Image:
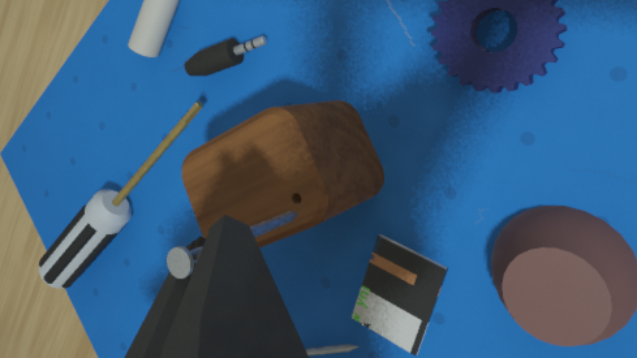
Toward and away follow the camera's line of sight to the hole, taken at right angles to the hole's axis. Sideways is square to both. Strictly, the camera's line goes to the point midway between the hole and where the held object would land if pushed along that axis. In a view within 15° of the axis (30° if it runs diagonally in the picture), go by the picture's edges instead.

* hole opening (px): (296,198)
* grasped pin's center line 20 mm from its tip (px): (256,230)
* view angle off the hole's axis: 33.2 degrees

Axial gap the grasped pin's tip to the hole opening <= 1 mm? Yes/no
no
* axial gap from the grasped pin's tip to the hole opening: 6.9 mm
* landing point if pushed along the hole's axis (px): (310,207)
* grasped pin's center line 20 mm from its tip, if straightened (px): (254,232)

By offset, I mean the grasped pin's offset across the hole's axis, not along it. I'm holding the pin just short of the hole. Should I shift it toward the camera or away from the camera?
I should shift it away from the camera.

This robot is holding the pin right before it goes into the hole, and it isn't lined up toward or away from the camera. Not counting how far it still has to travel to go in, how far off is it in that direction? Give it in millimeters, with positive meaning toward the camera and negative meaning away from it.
+3.3 mm

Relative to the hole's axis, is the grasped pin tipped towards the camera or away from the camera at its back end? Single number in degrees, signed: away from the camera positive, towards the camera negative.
-2.2
